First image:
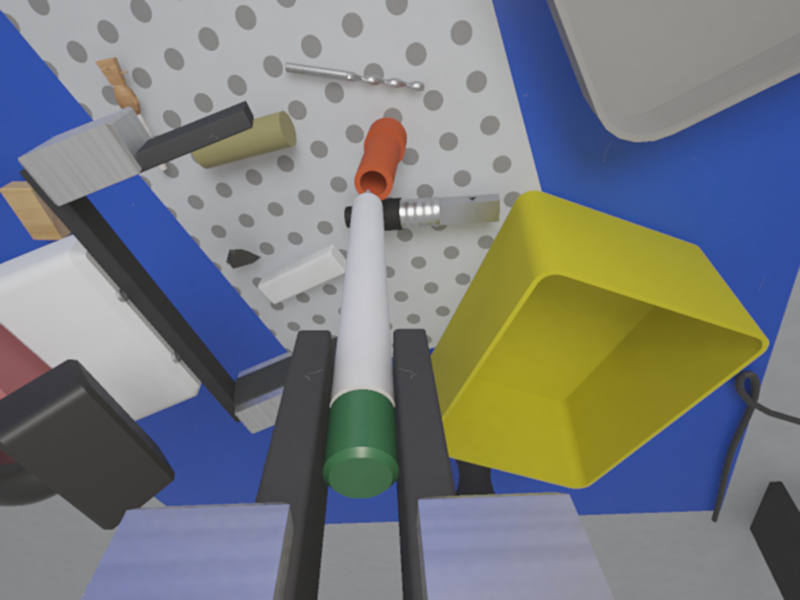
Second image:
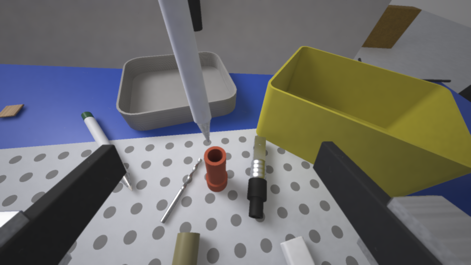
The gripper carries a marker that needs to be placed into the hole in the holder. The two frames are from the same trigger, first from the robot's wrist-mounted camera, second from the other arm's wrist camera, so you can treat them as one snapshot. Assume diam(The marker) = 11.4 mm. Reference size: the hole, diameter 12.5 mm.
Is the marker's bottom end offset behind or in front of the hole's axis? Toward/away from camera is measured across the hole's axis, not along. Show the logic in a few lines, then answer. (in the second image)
The second image: leading end at (208, 141), hole at (215, 155)
The first image: leading end at (367, 191), hole at (373, 183)
Let g be the gap along the axis, d the offset away from the second image's camera, and s the offset to the right in the second image
s ≈ -3.9 mm
In the second image it looks 10.3 mm out along the axis: 0.51 g + 0.86 d + 0.03 s = 10.3
In the first image it looks 3.8 mm out along the axis: 0.46 g - 0.61 d + 0.64 s = 3.8
Solving: g = 16.7 mm, d = 2.2 mm
Answer: Behind
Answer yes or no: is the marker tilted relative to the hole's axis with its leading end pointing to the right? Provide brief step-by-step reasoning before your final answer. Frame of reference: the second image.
Leading end at (208, 141)
50 mm back along its center line: (191, 73)
If it were straight, that would be at (200, 81)
The difference has a component of 9.4 px to the left
At about 2.02 px/mm, that's 9.4 / 2.02 = 4.7 mm
Its back end leans asin(4.7 / 50) = 5° that way, so its leading end points to the right
Answer: Yes
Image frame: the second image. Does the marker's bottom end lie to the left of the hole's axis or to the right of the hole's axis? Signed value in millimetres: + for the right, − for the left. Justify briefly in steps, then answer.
Leading end at (208, 141), hole at (215, 155)
Gap along the axis ≈ 16.8 mm
Pushed straight in, it lands at (210, 153)
Its miss has a component of 4.9 px to the left
Scale that way ≈ 1.25 px/mm
Offset = 4.9 / 1.25 = 3.9 mm
Answer: -3.9
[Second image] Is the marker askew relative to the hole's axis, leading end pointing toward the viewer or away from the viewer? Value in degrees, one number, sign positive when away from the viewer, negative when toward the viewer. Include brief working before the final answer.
If it were straight, the marker would be seen about 36° from end-on
It's seen about 48° from end-on
Its back end leans 48 - 36 = 12° away from the viewer, so its leading end points toward the viewer
Answer: -12
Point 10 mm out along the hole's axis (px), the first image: (370, 193)
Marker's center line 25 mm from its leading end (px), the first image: (367, 211)
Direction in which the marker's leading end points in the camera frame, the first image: [-0.05, -0.51, 0.86]
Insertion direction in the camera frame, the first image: [0.09, -0.65, 0.76]
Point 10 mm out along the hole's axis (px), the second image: (214, 148)
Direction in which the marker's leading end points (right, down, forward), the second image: [0.07, 0.76, 0.65]
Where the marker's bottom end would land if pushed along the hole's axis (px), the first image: (373, 174)
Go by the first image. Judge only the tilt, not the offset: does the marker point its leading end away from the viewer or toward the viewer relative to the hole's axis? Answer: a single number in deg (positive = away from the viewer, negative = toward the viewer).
12
